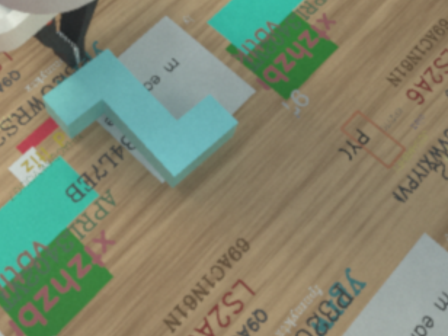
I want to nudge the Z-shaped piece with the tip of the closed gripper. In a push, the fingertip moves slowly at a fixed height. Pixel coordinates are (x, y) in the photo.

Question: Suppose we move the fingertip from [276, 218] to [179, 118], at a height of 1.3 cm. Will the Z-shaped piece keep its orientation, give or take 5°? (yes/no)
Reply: no
